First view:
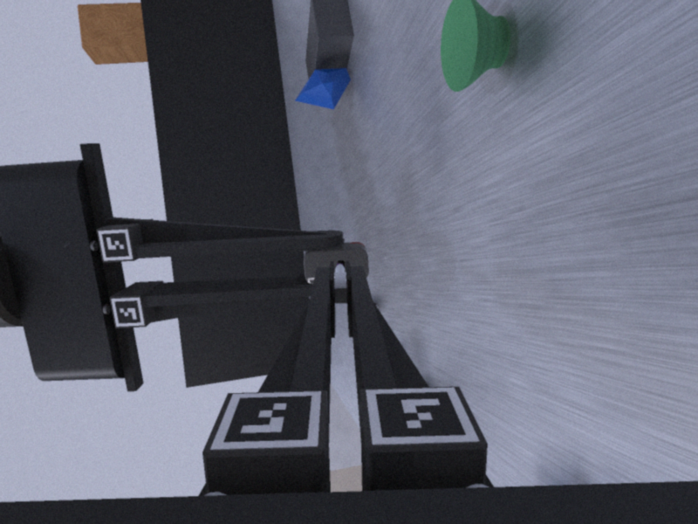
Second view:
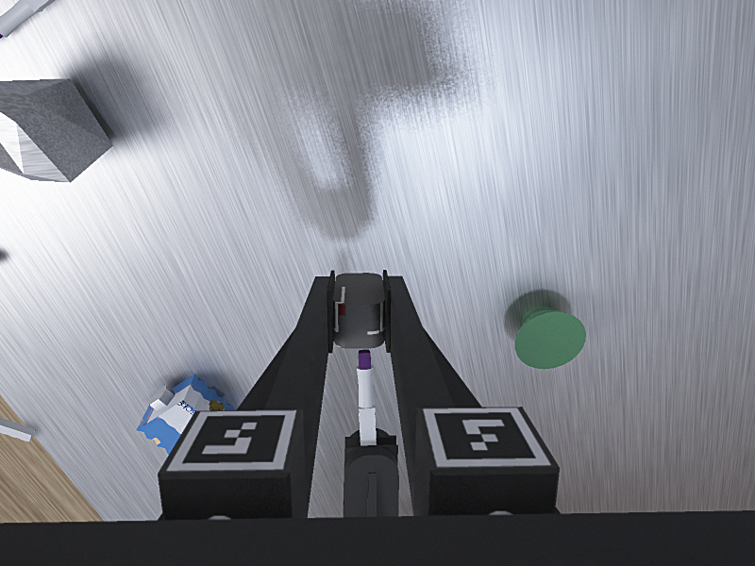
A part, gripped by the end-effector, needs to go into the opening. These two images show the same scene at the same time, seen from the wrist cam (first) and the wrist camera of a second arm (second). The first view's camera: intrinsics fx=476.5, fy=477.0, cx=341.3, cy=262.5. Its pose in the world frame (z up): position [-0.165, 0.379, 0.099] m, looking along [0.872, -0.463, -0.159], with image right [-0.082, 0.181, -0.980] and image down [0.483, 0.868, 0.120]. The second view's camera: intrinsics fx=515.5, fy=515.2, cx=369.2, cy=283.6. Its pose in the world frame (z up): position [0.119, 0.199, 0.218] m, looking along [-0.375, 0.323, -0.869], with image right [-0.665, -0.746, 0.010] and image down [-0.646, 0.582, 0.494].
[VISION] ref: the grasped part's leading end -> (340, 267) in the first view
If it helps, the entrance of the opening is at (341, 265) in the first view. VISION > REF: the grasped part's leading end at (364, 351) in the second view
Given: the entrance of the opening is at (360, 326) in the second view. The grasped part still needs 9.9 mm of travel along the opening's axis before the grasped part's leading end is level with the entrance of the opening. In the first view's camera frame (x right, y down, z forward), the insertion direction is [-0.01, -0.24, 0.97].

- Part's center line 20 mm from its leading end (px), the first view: (340, 277)
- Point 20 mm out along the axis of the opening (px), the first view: (342, 275)
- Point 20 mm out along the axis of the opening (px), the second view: (361, 374)
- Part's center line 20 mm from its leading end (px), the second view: (366, 398)
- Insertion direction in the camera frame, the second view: [0.00, -0.94, -0.34]
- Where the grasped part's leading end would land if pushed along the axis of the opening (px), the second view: (364, 326)
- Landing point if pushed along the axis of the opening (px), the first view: (339, 262)
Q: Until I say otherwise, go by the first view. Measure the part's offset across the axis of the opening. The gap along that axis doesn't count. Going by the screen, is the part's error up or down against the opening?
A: The error is up on the screen.
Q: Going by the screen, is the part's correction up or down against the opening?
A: The correction is down on the screen.
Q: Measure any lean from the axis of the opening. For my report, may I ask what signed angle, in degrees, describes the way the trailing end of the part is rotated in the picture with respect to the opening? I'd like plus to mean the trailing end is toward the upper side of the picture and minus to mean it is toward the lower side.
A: +2°
